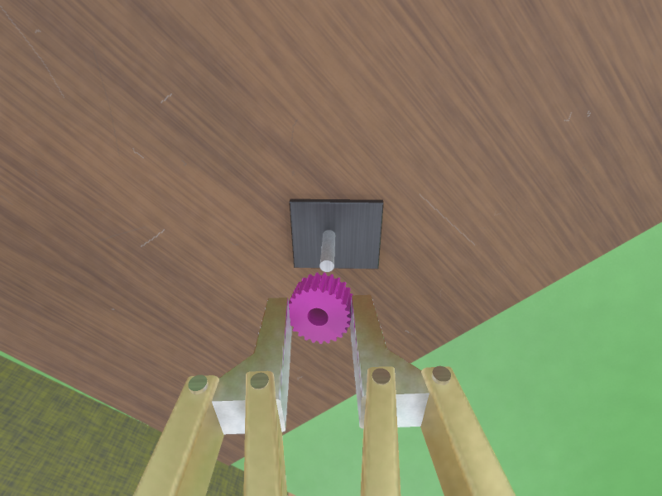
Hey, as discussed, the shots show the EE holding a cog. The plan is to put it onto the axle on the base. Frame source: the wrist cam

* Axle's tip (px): (326, 266)
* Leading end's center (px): (323, 299)
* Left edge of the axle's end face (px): (319, 265)
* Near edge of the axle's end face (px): (327, 260)
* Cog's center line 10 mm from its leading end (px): (318, 315)
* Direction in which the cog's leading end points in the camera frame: [0.15, -0.41, 0.90]
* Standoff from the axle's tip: 20.2 mm
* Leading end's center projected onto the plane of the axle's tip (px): (326, 265)
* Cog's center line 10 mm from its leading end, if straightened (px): (322, 319)

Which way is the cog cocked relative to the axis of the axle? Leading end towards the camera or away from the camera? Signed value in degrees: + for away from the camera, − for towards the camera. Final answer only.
8.0

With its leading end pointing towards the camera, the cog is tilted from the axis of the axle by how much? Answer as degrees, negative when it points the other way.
-8.0

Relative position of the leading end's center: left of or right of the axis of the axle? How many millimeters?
Left, 0.4 mm

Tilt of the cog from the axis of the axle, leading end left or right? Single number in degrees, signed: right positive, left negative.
7.7
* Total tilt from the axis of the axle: 11.1°
